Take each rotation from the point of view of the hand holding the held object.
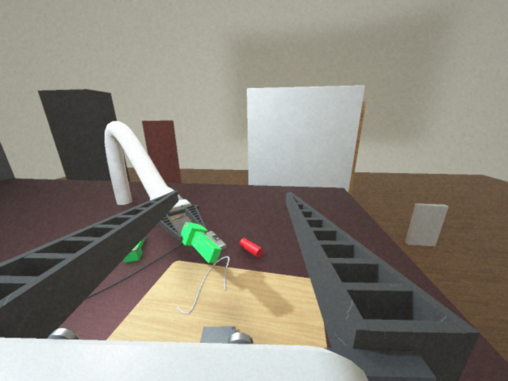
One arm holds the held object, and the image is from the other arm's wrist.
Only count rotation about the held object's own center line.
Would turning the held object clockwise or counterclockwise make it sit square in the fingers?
Clockwise
